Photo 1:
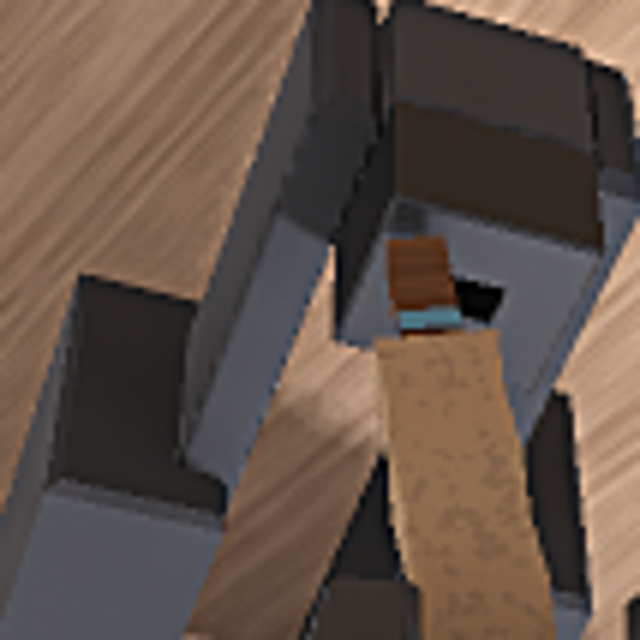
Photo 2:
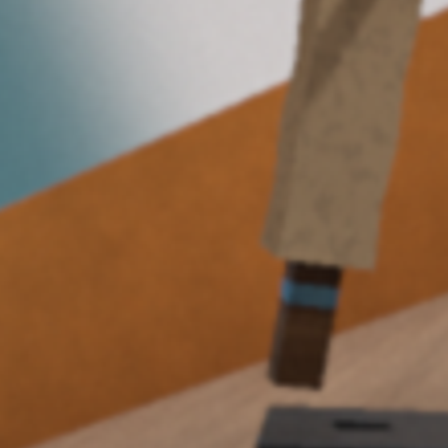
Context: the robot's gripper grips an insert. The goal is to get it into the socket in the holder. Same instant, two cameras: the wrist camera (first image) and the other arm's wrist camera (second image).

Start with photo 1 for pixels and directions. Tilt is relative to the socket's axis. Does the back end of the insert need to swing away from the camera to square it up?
No

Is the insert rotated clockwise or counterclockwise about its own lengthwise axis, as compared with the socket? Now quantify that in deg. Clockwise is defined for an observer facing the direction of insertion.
Unclear from this view: probably between 8° counterclockwise and 41° counterclockwise. A closer look or another angle would help.

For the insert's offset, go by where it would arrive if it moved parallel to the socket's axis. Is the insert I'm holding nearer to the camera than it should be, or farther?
It's nearer than it should be.

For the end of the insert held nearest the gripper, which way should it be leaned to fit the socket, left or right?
left

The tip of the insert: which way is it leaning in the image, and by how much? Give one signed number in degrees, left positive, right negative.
7°
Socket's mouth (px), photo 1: (466, 299)
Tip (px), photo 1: (414, 250)
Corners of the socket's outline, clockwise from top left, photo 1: (443, 275), (505, 291), (489, 323), (428, 308)
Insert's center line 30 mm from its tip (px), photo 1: (471, 568)
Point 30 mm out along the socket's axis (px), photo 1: (477, 588)
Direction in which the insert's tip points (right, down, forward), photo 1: [-0.15, -0.72, 0.68]
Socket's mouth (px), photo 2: (360, 424)
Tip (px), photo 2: (293, 384)
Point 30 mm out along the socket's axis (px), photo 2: (374, 70)
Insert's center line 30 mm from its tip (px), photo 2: (353, 45)
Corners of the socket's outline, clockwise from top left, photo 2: (331, 419), (389, 421), (390, 430), (330, 427)
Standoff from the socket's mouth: 2.4 mm
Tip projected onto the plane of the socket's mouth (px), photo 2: (293, 410)
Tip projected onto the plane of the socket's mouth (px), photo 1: (414, 230)
